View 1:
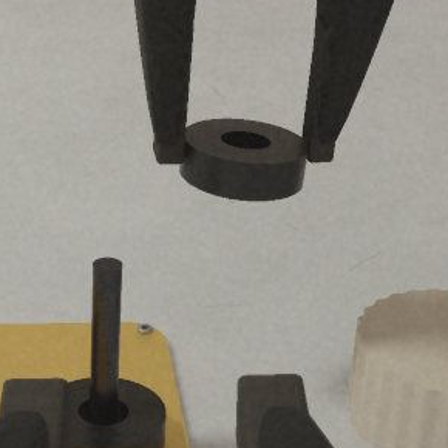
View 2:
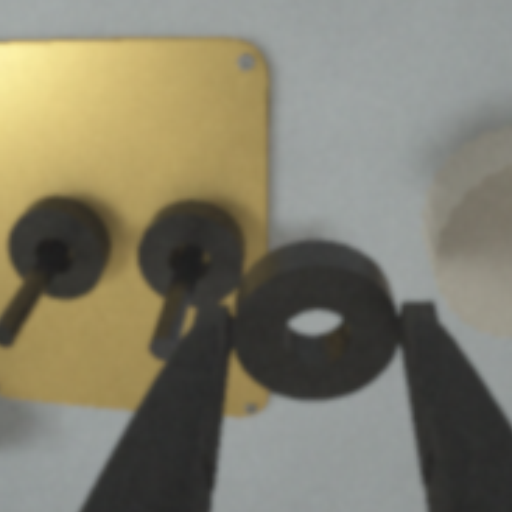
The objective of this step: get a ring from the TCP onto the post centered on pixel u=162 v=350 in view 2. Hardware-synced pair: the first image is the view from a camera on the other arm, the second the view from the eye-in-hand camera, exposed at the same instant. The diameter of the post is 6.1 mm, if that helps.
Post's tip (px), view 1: (107, 263)
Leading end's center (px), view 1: (241, 176)
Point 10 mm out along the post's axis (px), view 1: (109, 219)
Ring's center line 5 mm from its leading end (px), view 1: (243, 155)
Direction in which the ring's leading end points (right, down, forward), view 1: [-0.09, 0.92, 0.37]
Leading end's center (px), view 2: (313, 308)
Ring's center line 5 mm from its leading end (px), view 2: (315, 325)
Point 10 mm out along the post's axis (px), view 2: (153, 381)
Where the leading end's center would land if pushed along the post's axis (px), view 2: (313, 274)
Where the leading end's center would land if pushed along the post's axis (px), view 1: (237, 223)

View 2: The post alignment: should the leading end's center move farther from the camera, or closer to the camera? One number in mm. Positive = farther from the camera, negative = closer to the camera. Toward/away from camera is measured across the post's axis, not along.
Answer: +24

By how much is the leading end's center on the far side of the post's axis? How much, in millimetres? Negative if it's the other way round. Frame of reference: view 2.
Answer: -24
